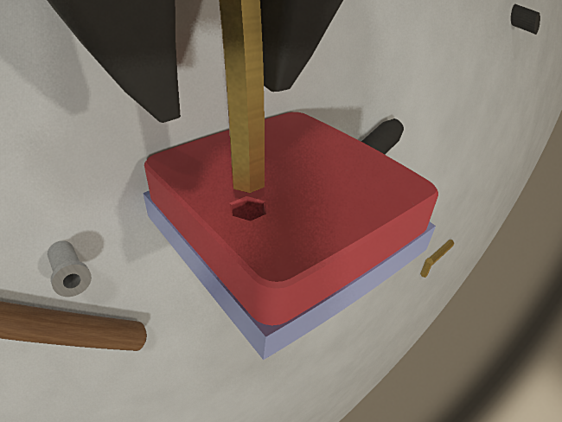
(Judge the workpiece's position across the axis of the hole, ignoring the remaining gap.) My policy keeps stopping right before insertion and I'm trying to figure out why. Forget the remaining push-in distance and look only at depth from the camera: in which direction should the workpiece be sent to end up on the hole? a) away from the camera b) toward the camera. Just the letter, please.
b
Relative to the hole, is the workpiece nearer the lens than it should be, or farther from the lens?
Farther
